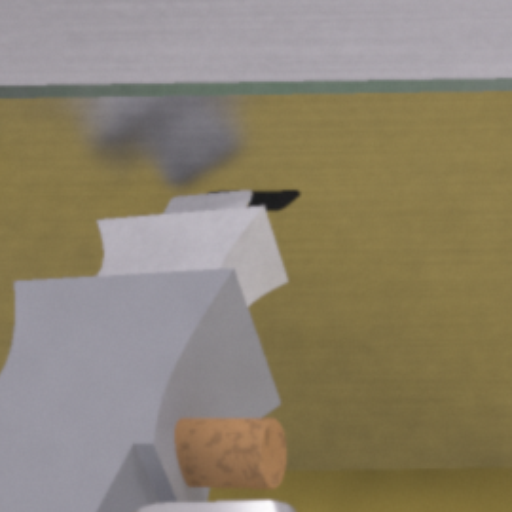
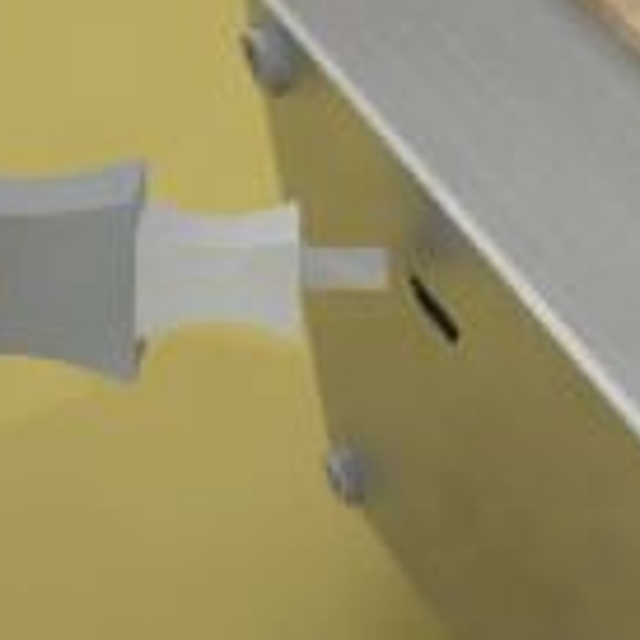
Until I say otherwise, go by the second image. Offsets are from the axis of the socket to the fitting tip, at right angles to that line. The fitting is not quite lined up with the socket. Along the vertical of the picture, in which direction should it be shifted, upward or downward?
Downward
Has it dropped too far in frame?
No
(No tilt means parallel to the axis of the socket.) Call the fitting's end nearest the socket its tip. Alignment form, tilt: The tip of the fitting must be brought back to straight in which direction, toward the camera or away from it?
The tip must be brought back 12° away from the camera.
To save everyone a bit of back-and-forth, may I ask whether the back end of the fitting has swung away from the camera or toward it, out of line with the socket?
Away
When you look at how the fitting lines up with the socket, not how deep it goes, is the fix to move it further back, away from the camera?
No
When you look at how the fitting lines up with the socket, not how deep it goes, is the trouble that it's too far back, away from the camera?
Yes
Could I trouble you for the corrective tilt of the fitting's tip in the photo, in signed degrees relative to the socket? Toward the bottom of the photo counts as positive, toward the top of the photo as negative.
-24°
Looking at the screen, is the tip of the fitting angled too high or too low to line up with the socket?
Too low
